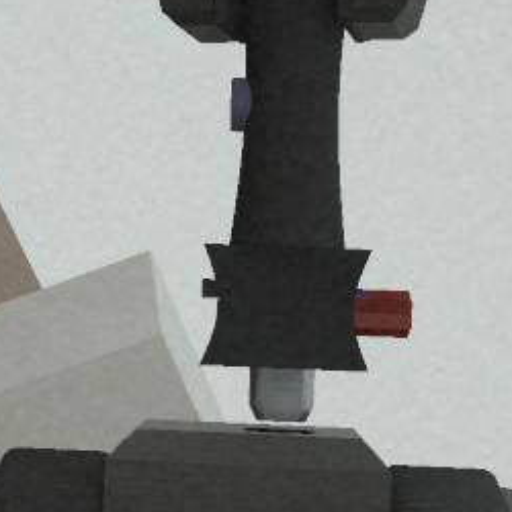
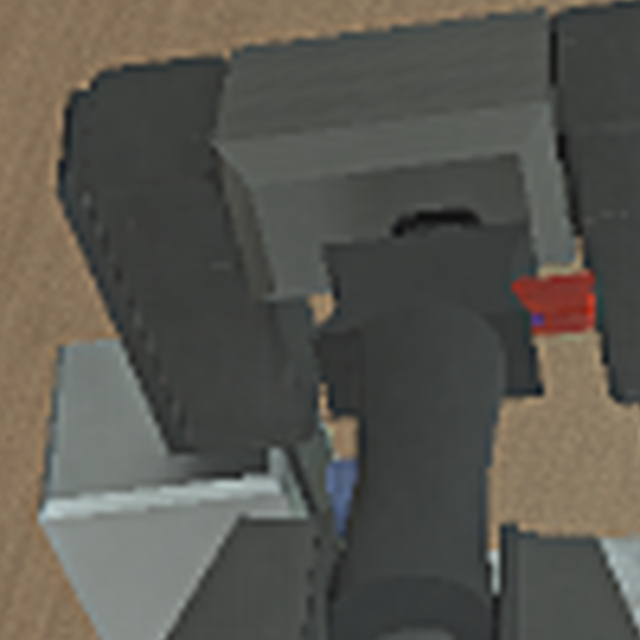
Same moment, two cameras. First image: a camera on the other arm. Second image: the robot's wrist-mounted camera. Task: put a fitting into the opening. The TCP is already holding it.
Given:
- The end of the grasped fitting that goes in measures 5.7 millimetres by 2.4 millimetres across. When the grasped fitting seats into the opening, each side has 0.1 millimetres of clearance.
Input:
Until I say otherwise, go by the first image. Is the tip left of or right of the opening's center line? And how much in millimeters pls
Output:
0 mm
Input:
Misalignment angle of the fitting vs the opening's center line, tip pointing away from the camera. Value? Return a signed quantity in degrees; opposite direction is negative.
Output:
0.2
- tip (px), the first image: (280, 420)
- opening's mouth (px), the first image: (280, 430)
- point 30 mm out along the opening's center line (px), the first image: (292, 91)
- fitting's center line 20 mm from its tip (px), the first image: (288, 193)
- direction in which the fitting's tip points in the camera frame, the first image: [-0.04, 1.00, -0.05]
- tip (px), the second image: (436, 236)
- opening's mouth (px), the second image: (436, 229)
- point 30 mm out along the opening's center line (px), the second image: (420, 501)
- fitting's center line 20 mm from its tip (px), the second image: (425, 411)
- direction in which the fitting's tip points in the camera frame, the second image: [-0.01, -0.59, 0.81]
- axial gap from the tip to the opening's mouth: 1 mm
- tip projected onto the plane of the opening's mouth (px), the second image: (436, 229)
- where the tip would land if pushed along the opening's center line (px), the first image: (280, 430)
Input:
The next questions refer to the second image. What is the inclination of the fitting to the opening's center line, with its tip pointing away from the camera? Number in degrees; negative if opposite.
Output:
-0.2
